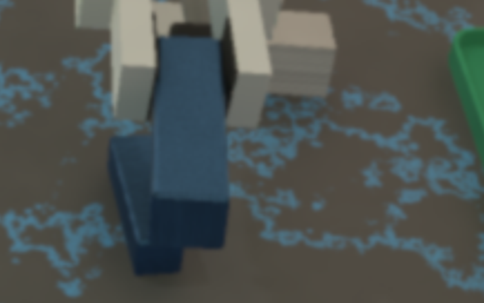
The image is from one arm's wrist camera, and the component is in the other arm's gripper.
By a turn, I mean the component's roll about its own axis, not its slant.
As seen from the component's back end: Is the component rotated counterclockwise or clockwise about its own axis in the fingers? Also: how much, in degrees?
4.4° clockwise
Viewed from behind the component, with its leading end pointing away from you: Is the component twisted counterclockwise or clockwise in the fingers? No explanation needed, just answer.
clockwise
